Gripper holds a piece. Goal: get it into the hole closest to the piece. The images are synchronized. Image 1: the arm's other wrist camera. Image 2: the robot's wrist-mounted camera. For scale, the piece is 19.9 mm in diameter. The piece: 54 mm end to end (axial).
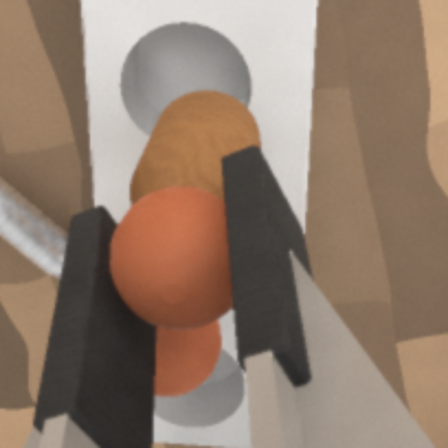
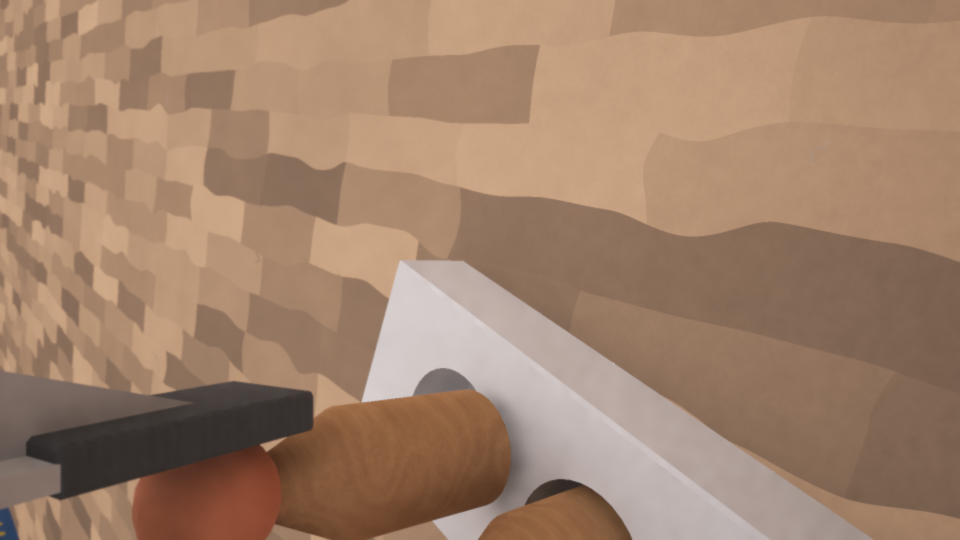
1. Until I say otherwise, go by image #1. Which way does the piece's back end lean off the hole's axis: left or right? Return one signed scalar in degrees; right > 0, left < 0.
0
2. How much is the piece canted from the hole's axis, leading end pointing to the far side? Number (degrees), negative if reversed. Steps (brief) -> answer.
Leading end at (207, 141)
50 mm back along its center line: (177, 275)
If it were straight, that would be at (171, 286)
The difference has a component of 11.6 px to the near side
At about 7.12 px/mm, that's 11.6 / 7.12 = 1.6 mm
Its back end leans asin(1.6 / 50) = 2° that way, so its leading end points to the far side
=> 2
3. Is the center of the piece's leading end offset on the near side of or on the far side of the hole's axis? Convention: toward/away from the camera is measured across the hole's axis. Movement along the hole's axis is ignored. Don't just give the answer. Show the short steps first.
Image #1: leading end at (207, 141), hole at (185, 87)
Image #2: leading end at (473, 446), hole at (447, 432)
Let g be the gap along the axis, d the offset away from image #1's camera, and s the offset to the right in image #1
s ≈ 6.9 mm
In image #1 it looks 7.7 mm out along the axis: 0.3 g + 0.95 d - 0.08 s = 7.7
In image #2 it looks -4.0 mm out along the axis: 0.78 g - 0.32 d - 0.54 s = -4.0
Solving: g = 2.8 mm, d = 7.8 mm
=> Far side
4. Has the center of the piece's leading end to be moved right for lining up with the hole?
No
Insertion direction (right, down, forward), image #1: [0.12, -0.36, 0.93]
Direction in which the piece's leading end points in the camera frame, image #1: [0.11, -0.33, 0.94]
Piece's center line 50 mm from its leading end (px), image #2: (171, 507)
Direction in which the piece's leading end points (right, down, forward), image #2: [0.75, 0.02, 0.66]
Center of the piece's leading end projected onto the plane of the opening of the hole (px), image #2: (484, 443)
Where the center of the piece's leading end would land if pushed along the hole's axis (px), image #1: (208, 136)
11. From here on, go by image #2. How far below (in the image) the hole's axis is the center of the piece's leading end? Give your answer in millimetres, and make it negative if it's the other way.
3.4
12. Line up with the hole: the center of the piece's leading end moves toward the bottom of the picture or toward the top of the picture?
Up
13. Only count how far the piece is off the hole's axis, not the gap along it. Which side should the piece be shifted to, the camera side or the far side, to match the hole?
The far side, 9.8 mm.
